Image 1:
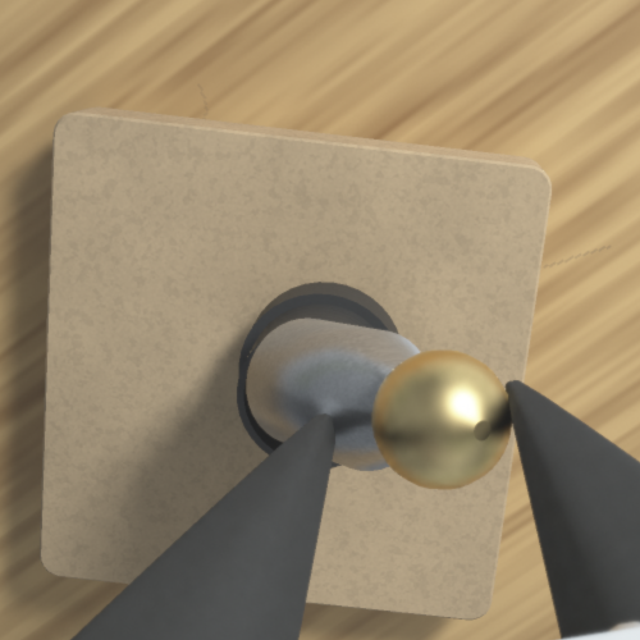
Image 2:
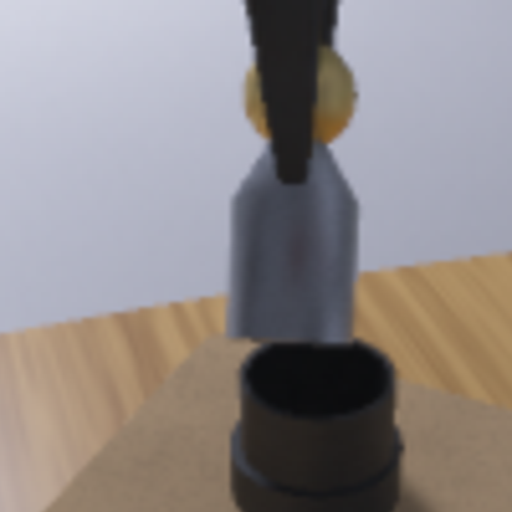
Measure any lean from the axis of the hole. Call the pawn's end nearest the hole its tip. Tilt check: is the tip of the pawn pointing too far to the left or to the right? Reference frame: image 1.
left

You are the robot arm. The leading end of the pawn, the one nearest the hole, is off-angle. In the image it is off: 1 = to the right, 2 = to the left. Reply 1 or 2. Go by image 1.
2

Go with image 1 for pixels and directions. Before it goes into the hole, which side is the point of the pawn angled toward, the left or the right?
It's angled toward the left.

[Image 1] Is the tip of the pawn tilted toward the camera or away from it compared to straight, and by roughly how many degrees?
Away from the camera, 19°

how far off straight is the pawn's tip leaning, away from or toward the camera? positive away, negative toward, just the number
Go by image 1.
+19°

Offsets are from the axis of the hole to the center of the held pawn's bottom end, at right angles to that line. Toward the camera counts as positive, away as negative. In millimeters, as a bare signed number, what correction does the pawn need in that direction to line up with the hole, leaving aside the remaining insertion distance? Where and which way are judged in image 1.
-4.6

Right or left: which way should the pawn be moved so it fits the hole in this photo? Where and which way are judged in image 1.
right
